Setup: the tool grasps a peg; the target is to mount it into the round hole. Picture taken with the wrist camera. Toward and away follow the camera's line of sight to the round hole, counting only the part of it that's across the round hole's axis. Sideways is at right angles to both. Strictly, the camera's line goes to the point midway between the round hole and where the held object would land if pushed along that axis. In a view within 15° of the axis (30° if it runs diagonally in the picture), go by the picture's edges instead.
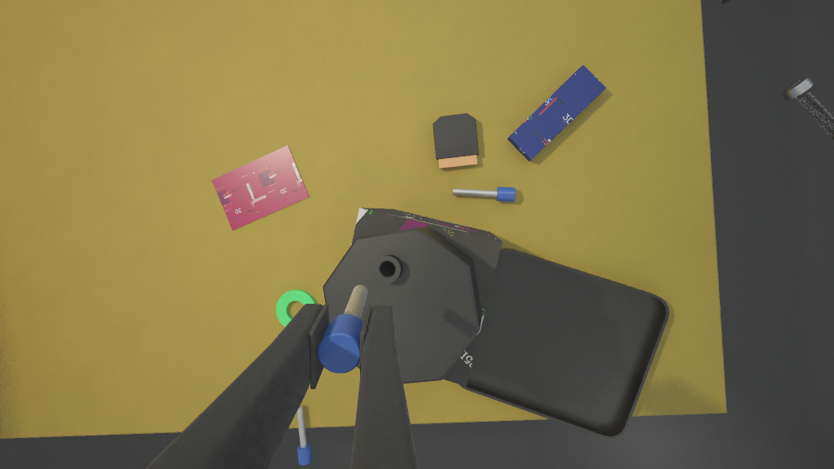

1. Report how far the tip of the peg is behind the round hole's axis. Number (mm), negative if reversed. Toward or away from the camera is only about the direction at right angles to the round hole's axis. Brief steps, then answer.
Tip at (360,292), round hole at (387,269)
Gap along the axis ≈ 43.5 mm
Pushed straight in, it lands at (386,278)
Its miss has a component of 4.4 px away from the viewer
Scale that way ≈ 1.83 px/mm
Offset = 4.4 / 1.83 = 2.4 mm
So: +2.4
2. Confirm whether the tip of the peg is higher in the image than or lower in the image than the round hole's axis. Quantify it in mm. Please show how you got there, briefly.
Tip at (360,292), round hole at (387,269)
Gap along the axis ≈ 43.5 mm
Pushed straight in, it lands at (386,278)
Its miss has a component of 7.4 px toward the bottom of the picture
Scale that way ≈ 1.9 px/mm
Offset = 7.4 / 1.9 = 3.9 mm
So: lower, 3.9 mm
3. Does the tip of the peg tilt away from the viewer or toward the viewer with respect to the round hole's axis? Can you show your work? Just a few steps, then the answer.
Tip at (360,292)
50 mm back along its center line: (342,345)
If it were straight, that would be at (309,319)
The difference has a component of 15.7 px toward the viewer
At about 3.0 px/mm, that's 15.7 / 3.0 = 5.2 mm
Its back end leans asin(5.2 / 50) = 6° that way, so its tip points away from the viewer
So: away
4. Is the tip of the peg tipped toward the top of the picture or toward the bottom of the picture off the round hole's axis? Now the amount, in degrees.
up, 14 degrees
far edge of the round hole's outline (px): (380,272)
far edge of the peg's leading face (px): (354,295)
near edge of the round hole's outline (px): (394,265)
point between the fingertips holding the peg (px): (348,329)
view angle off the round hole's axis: 16 degrees
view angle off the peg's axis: 20 degrees
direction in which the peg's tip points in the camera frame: [-0.02, -0.20, 0.98]
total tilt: 15 degrees
